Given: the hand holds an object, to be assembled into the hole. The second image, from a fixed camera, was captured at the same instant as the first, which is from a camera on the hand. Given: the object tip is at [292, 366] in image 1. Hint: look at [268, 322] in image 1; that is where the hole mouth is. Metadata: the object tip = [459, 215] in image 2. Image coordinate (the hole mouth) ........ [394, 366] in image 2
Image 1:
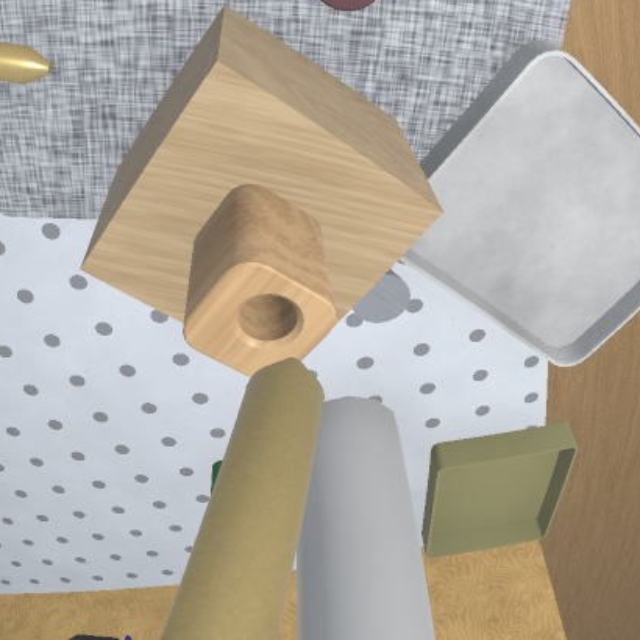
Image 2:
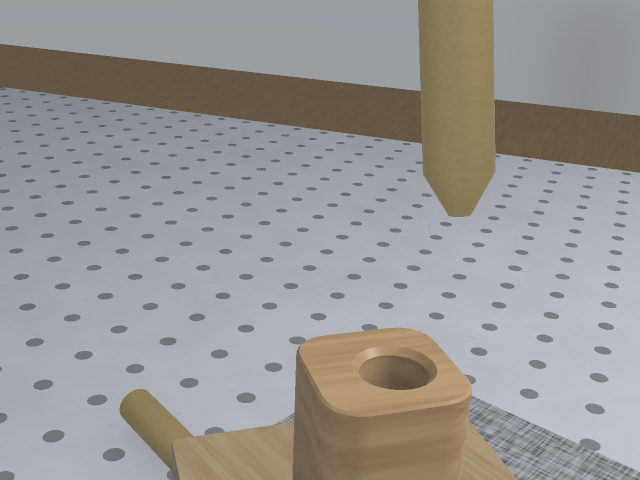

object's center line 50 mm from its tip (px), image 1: [254, 513]
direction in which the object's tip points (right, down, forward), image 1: [0.25, -0.47, 0.85]
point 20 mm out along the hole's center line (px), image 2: [400, 301]
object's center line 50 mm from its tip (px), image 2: [455, 25]
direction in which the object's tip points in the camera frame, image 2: [0.05, 0.98, 0.17]
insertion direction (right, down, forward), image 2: [-0.04, 0.93, 0.37]
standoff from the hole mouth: 41 mm
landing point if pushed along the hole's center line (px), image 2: [445, 347]
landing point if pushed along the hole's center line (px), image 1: [285, 274]

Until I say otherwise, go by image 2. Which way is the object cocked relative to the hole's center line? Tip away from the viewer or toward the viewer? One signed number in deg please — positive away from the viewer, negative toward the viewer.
-11

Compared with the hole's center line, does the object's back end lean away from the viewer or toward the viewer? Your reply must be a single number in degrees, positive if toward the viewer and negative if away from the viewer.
-11

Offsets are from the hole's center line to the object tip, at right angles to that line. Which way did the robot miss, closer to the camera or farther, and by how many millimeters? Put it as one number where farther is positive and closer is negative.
+14 mm

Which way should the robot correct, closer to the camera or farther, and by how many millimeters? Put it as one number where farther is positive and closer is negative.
-14 mm

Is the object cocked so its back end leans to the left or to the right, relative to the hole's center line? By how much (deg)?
left, 7 deg

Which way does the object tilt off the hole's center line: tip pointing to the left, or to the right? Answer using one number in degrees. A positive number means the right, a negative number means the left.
7

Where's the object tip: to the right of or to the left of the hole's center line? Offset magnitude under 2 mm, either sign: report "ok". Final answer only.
right

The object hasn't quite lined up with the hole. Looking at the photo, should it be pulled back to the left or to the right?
It should be pulled back to the left.
